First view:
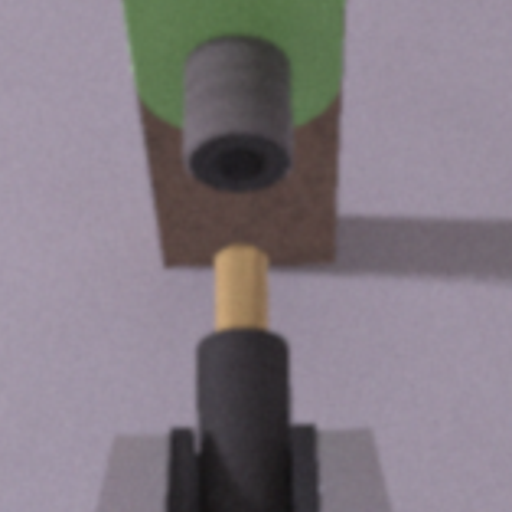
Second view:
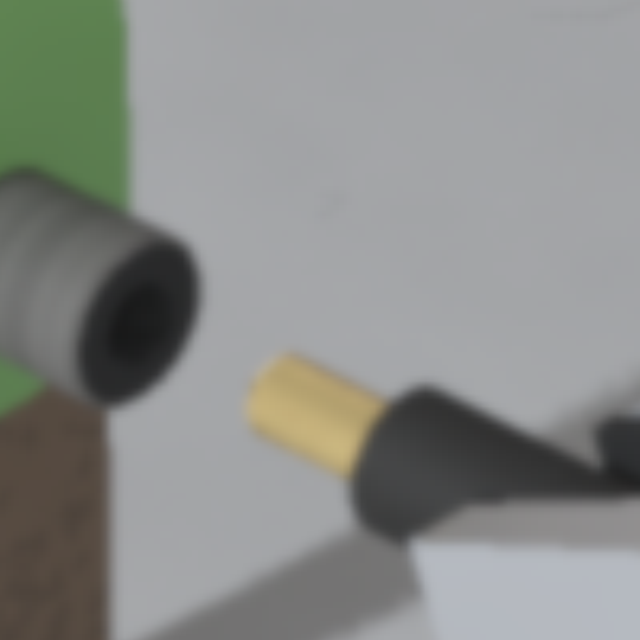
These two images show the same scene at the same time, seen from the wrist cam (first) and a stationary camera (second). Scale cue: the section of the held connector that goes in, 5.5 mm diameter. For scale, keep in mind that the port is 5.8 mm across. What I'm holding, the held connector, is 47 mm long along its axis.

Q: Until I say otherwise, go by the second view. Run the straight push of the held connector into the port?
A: Yes. It's lined up and straight, so slide it straight in.

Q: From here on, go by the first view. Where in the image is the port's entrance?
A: x=239, y=164

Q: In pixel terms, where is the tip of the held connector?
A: x=241, y=254

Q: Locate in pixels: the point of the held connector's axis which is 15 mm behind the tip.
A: x=243, y=385

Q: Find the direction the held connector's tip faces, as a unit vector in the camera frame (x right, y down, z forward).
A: [-0.03, -0.94, 0.34]

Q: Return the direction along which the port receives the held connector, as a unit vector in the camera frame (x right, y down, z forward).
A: [-0.03, -0.94, 0.34]

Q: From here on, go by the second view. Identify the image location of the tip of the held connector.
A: x=269, y=390

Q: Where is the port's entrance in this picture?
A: x=139, y=324

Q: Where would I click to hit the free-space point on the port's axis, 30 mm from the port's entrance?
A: x=503, y=510

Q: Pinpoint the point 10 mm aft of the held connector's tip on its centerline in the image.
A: x=390, y=452

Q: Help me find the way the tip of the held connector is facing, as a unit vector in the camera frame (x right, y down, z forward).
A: [-0.78, -0.36, 0.51]

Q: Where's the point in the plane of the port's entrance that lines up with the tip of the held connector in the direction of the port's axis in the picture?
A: x=140, y=324

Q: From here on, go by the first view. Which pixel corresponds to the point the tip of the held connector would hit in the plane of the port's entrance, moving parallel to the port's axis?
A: x=239, y=164
